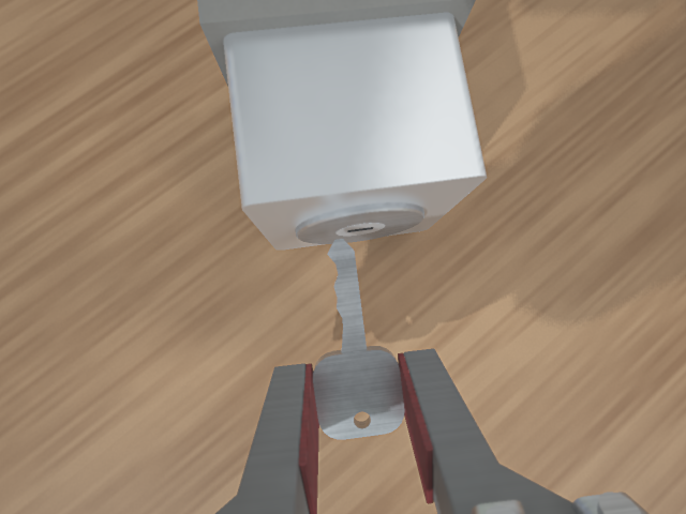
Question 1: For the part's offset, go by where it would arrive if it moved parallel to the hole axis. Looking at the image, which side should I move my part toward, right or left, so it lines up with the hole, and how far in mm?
Right, 5.4 mm

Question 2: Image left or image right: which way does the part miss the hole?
Image left

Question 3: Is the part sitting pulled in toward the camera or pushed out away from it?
Pulled in toward the camera, 7.1 mm.

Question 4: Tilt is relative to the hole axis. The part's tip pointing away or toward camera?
toward
